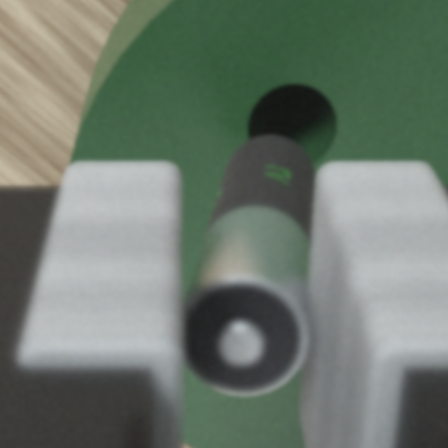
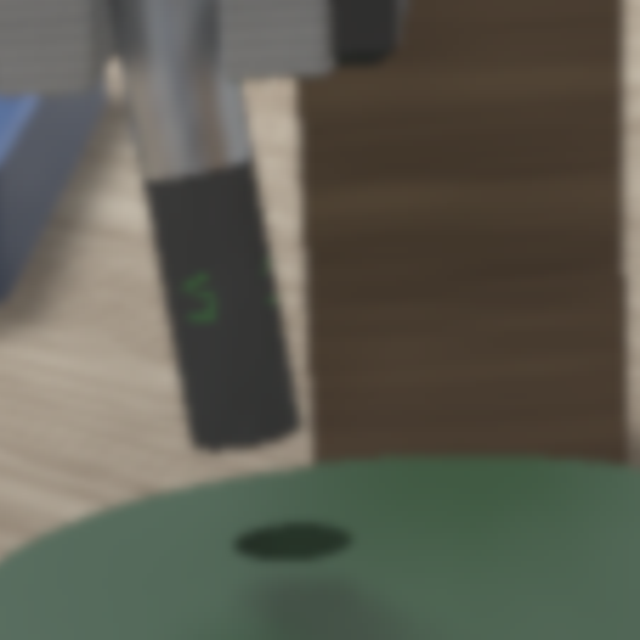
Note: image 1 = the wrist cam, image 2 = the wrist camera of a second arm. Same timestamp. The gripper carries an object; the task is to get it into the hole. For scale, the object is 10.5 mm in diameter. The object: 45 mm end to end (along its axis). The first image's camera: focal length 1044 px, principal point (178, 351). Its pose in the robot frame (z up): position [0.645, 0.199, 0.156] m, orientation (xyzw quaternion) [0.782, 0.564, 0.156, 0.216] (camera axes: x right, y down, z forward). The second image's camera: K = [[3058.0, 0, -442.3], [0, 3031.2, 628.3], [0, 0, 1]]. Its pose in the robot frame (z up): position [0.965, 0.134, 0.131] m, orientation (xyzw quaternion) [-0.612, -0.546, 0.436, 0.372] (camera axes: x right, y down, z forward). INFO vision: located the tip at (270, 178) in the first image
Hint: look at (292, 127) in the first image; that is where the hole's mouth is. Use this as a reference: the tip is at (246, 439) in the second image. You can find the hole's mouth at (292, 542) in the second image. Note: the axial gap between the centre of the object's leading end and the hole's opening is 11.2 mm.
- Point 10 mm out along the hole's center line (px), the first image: (300, 156)
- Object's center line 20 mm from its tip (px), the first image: (259, 236)
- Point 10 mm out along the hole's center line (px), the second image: (287, 443)
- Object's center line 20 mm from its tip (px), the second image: (209, 232)
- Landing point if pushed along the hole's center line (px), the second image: (252, 551)
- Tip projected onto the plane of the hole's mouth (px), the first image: (263, 145)
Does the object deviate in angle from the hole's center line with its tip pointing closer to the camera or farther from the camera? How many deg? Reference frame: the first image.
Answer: 7 deg farther
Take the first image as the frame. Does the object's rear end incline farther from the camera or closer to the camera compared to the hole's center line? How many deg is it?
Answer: 7 deg closer
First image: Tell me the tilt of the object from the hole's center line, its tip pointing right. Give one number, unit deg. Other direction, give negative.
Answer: 6
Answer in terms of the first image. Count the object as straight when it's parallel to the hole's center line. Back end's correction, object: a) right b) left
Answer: a
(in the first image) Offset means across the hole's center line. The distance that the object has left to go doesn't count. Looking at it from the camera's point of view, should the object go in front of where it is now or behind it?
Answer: front
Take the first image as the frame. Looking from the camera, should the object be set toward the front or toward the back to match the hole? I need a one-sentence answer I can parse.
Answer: It should be set toward the front.
